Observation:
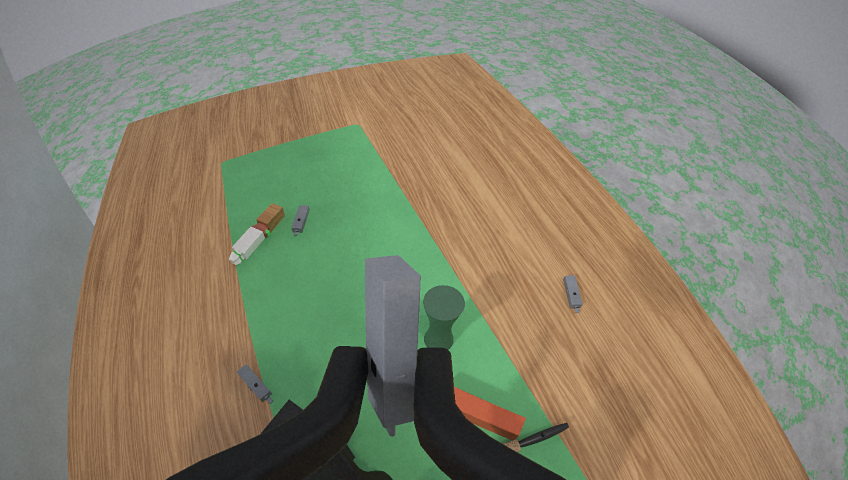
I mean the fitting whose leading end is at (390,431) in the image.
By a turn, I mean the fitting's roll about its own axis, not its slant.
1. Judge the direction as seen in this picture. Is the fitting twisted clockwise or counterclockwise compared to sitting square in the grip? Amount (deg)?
counterclockwise, 24.8°
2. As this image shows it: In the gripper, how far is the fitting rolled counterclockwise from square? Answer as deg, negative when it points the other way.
24.8
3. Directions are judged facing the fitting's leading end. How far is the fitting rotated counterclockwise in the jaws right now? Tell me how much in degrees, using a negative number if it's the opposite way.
-24.8
